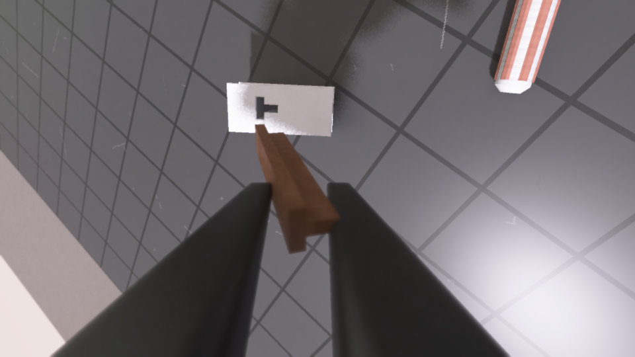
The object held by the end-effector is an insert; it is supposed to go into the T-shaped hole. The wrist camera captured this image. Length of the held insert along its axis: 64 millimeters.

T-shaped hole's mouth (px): (266, 108)
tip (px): (269, 137)
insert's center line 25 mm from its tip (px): (281, 160)
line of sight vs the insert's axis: 20°
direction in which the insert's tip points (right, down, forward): [-0.30, -0.43, 0.85]
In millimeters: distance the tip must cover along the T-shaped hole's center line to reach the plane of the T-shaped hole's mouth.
Hard to tell when looking along the axis: probably 35 to 53 mm. A look from the side would help.
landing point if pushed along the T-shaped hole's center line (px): (284, 124)
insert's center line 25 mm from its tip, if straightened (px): (255, 149)
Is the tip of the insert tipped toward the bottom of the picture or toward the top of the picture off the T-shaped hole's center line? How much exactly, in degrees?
9° up
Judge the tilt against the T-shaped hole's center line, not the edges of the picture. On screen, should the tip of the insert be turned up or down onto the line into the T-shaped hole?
down
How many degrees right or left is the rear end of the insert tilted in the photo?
19° right.
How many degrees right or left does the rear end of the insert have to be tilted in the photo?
19° left.
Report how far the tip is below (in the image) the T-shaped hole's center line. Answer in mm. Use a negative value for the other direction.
9
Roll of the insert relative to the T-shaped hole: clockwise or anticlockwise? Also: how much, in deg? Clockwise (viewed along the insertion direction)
2° anticlockwise
